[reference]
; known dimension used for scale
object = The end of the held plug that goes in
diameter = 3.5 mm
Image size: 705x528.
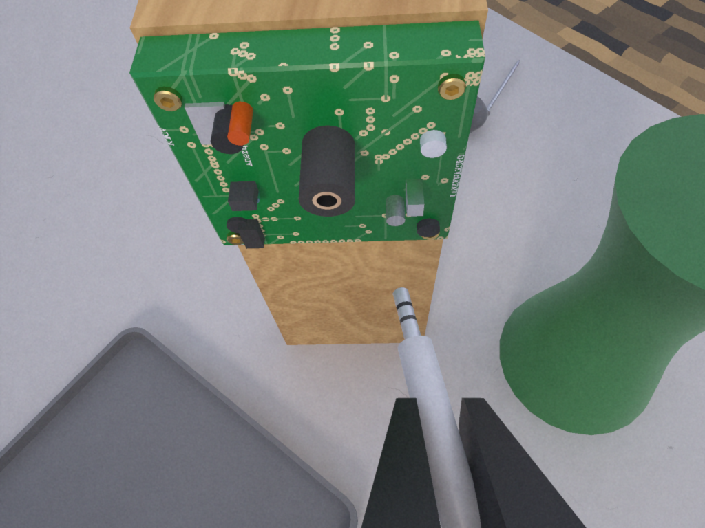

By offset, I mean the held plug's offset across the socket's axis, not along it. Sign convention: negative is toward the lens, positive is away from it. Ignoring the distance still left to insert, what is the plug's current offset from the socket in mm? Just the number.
17.6
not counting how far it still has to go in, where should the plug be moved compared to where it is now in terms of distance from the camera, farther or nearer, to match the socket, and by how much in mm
nearer, 17.6 mm
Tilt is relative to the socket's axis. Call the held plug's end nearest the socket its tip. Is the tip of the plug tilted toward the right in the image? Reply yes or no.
no
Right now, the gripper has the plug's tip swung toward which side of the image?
Left
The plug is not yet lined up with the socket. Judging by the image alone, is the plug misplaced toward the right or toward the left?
Toward the right
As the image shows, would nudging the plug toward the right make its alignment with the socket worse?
Yes
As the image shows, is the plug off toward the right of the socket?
Yes
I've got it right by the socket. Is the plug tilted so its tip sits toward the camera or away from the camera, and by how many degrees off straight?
Tip away from the camera, 10.7°
